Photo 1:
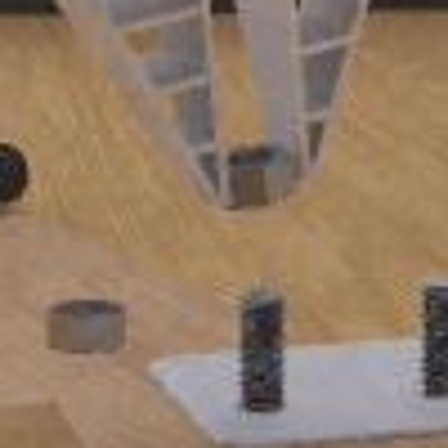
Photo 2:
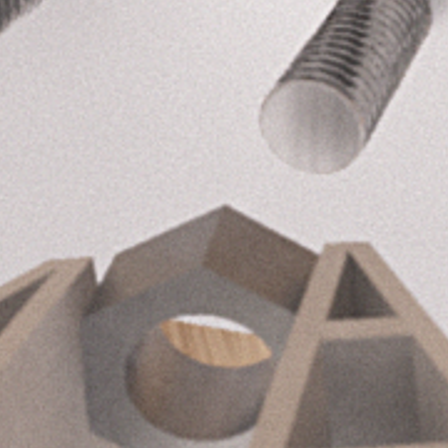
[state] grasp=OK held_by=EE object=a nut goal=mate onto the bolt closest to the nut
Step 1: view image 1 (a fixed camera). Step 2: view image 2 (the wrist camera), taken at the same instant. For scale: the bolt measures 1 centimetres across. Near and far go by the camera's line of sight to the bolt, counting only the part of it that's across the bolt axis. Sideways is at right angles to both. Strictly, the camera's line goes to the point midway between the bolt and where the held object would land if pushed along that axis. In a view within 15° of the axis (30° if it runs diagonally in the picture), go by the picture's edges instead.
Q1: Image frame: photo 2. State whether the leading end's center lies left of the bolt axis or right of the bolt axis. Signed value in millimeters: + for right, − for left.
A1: 2.1
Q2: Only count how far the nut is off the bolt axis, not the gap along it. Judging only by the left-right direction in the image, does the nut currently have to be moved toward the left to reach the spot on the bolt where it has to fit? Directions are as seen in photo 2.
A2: Yes
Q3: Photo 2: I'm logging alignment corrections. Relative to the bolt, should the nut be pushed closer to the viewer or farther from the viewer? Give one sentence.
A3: It should be pushed closer to the viewer.
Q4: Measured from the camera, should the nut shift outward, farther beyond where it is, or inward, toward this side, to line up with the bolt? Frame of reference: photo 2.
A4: Inward
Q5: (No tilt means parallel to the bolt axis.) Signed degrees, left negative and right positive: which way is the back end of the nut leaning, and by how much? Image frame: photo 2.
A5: +8°
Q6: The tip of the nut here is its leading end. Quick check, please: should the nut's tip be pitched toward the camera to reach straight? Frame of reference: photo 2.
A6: Yes
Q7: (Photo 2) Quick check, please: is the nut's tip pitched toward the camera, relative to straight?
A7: No
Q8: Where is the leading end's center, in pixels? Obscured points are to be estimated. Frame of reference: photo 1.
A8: [256, 196]
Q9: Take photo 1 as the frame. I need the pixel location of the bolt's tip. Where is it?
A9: [262, 291]
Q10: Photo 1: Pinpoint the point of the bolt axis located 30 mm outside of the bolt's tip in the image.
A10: [263, 149]
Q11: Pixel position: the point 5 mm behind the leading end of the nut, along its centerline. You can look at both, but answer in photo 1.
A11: [252, 173]
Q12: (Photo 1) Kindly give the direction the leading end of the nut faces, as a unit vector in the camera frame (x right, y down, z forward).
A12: [0.13, 0.96, 0.25]
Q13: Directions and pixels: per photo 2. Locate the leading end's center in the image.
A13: [227, 308]
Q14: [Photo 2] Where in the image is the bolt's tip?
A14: [310, 129]
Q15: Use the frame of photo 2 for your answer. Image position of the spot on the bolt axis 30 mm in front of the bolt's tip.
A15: [159, 359]
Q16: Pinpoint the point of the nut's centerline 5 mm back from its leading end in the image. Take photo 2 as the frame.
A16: [213, 349]
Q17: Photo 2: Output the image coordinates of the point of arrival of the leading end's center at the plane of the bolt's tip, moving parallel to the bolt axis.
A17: [312, 170]
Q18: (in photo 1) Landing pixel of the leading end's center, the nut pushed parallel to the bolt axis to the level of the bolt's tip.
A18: [255, 287]
